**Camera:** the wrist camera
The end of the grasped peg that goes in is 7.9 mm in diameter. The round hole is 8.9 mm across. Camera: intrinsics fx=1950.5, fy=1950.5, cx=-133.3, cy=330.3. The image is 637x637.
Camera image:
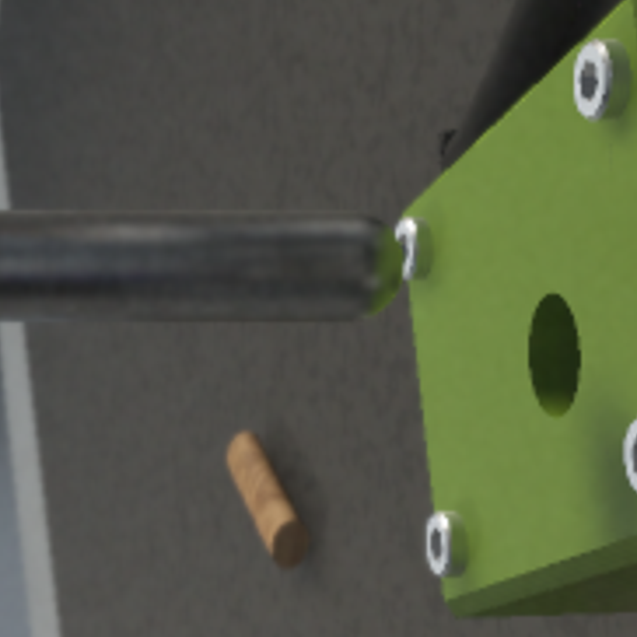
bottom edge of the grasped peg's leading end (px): (402, 291)
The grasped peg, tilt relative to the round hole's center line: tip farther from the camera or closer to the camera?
closer
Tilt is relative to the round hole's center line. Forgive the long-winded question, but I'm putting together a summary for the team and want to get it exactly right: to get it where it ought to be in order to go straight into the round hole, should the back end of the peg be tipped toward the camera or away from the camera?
Toward
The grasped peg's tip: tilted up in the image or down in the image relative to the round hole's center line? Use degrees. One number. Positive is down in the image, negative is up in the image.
1
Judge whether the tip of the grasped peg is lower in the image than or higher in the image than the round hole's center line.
higher
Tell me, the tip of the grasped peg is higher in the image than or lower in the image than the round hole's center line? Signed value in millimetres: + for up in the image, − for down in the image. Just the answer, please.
6.6
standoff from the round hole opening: 11.2 mm
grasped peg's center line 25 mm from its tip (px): (46, 266)
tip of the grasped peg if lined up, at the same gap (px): (399, 359)
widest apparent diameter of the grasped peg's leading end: 51 px
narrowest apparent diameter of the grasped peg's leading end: 11 px
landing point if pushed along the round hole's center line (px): (557, 262)
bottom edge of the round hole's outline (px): (554, 417)
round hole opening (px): (553, 355)
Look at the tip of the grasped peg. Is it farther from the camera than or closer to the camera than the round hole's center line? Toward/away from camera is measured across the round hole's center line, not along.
closer
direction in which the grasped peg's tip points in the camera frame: [1.00, 0.00, -0.07]
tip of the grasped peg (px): (402, 265)
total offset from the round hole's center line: 6.7 mm
